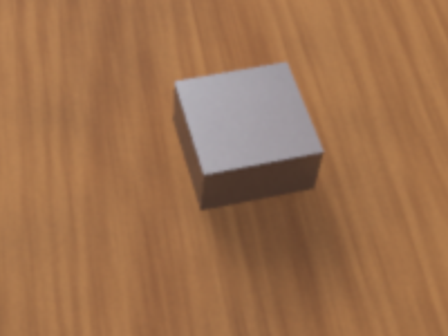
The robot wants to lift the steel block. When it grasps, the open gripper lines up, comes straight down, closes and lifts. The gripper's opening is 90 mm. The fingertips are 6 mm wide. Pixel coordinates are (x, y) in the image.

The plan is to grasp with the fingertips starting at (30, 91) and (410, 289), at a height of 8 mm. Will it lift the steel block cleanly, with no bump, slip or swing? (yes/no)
no
